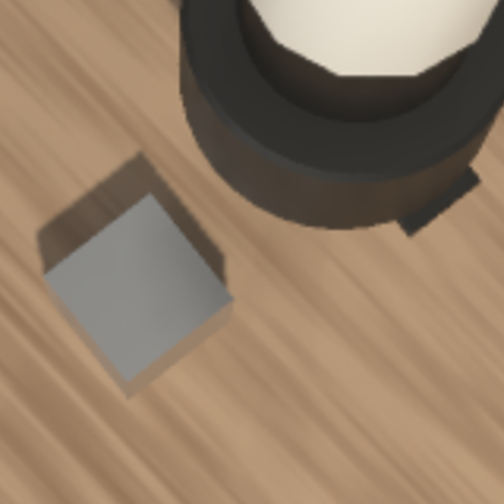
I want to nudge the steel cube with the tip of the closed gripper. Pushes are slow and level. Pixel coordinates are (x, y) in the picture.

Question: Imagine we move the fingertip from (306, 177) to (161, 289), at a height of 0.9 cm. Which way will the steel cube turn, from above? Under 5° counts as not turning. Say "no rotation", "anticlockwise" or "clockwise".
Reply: no rotation
